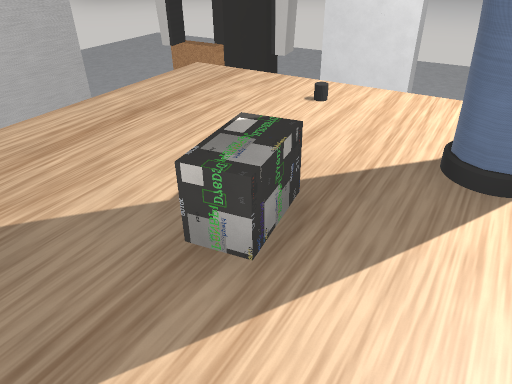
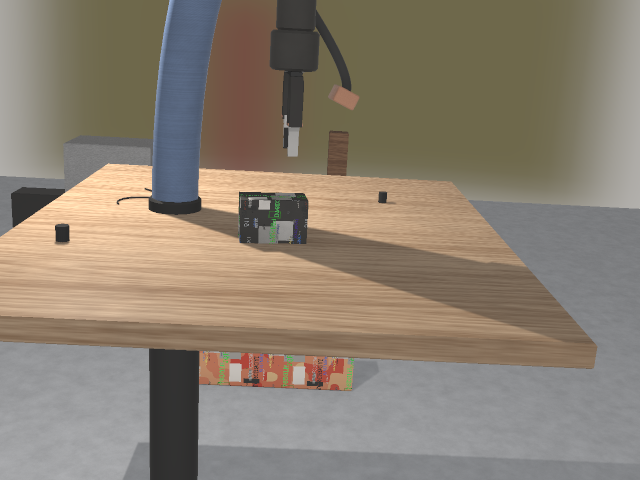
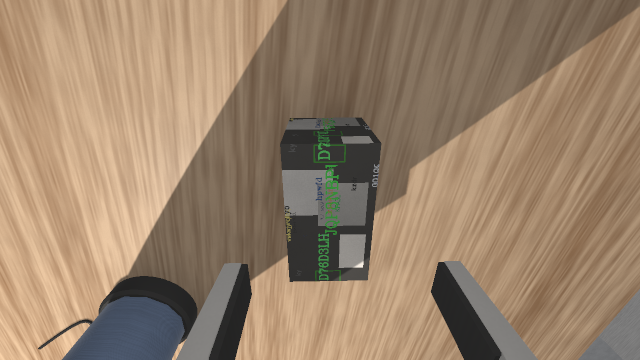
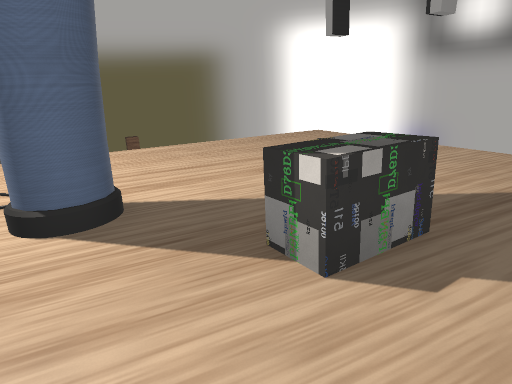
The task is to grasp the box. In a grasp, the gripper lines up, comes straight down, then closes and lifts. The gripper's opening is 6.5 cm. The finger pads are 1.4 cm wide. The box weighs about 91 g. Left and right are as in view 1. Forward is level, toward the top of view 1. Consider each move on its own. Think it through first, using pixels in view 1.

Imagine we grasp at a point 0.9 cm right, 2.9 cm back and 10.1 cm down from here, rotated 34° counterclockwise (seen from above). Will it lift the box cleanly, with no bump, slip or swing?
Open fingertips: [195, 219] and [291, 209]
Their height above the table: 3.3 cm
Way in: clear.
The fingers overlap it by 3.3 cm from their tips.
They meet a corner or a slope.
That's too steep for friction to hold.
Answer: No

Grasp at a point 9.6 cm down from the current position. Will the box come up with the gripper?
Open fingertips: [193, 177] and [274, 195]
Their height above the table: 3.8 cm
Way in: clear.
The fingers overlap it by 2.8 cm from their tips.
Width at the pads: 5.4 cm
Once gripped, the pads press on it head-on.
Weight: about 91 g
Center of mass: [246, 178], 2.2 cm horizontally from the middle of where it's gripped
The pads can hold that.
Answer: Yes

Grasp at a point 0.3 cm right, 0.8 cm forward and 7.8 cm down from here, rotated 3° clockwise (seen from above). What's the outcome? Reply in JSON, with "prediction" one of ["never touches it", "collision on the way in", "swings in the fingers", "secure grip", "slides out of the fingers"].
Open fingertips: [198, 151] and [277, 168]
Their height above the table: 5.6 cm
Way in: clear.
The fingers overlap it by 1.0 cm from their tips.
Width at the pads: 5.5 cm
Once gripped, the pads press on it head-on.
Weight: about 91 g
Center of mass: [246, 178], 1.4 cm horizontally from the middle of where it's gripped
The pads can hold that.
Answer: {"prediction": "secure grip"}

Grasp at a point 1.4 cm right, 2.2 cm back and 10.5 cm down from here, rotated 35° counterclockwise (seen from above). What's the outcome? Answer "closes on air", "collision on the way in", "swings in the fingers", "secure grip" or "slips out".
Open fingertips: [204, 218] and [298, 208]
Their height above the table: 2.9 cm
Way in: a finger hits the box at [198, 166].
Answer: collision on the way in

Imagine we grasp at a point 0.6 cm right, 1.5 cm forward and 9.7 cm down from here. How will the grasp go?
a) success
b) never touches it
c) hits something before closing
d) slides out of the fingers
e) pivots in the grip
Open fingertips: [204, 169] and [281, 185]
Their height above the table: 3.8 cm
Way in: clear.
The fingers overlap it by 2.8 cm from their tips.
Width at the pads: 5.4 cm
Once gripped, the pads press on it head-on.
Weight: about 91 g
Center of mass: [246, 178], 0.7 cm horizontally from the middle of where it's gripped
The pads can hold that.
Answer: a

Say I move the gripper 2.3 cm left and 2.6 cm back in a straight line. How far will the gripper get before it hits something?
Path of the gripper's tip: [225, 47] to [179, 58]
Height above the table: 13.4 cm to 13.4 cm
Nothing is in the way.
Answer: All the way

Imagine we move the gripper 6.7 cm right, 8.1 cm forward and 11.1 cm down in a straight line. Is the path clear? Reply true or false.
Path of the gripper's tip: [225, 47] to [311, 155]
Height above the table: 13.4 cm to 2.3 cm
After 9.5 cm, a finger hits the box at [245, 121].
Answer: false

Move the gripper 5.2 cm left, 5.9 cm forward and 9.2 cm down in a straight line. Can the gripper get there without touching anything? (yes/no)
Path of the gripper's tip: [225, 47] to [173, 147]
Height above the table: 13.4 cm to 4.2 cm
After 9.0 cm, a finger hits the box at [225, 130].
Answer: no
